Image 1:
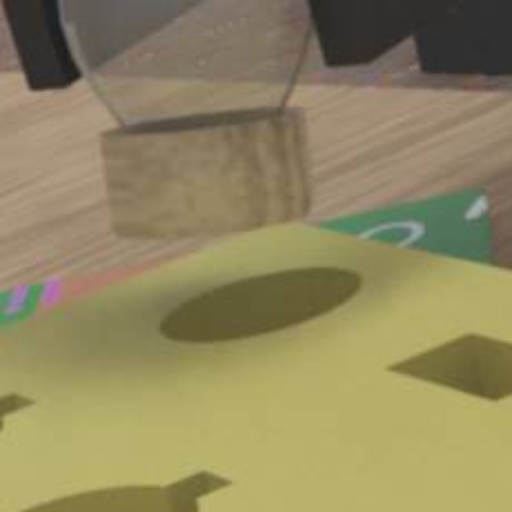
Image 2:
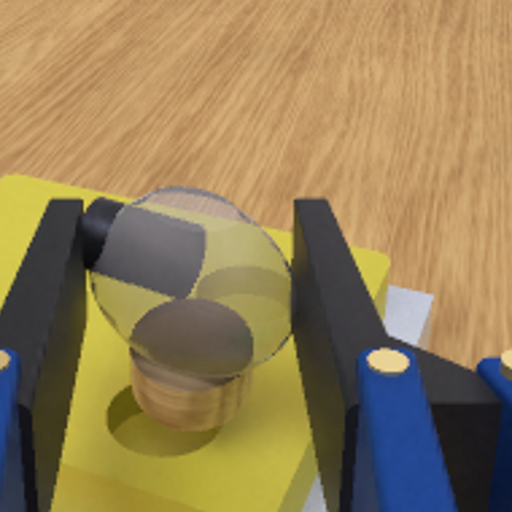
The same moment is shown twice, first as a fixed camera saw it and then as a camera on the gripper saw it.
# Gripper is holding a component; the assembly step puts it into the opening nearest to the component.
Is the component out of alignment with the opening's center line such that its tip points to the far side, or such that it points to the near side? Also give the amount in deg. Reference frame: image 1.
Near side, 8°
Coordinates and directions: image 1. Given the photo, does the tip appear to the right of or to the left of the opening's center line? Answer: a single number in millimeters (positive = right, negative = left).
-2.8
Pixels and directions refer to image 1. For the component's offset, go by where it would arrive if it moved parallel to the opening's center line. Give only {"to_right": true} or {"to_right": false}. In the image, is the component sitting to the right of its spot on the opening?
{"to_right": false}
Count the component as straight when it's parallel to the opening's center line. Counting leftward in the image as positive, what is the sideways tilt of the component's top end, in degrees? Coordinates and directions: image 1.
-7°
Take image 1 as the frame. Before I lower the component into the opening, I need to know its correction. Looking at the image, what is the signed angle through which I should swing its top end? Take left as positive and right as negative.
7°
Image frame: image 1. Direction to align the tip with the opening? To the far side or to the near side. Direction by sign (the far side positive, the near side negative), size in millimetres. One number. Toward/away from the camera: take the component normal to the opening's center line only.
-4.4
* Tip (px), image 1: (213,224)
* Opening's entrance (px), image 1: (260,304)
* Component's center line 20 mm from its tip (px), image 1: (190,34)
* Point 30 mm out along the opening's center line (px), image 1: (193,27)
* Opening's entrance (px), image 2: (164,414)
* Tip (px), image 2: (191,384)
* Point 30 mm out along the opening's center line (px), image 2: (163,278)
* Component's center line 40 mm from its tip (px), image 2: (192,214)
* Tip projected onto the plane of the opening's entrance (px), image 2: (191,420)
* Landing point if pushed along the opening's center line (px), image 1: (232,299)
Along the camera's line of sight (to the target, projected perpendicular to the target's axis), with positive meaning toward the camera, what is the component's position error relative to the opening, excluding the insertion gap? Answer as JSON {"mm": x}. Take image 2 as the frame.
{"mm": 1.6}
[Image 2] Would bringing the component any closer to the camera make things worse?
Yes
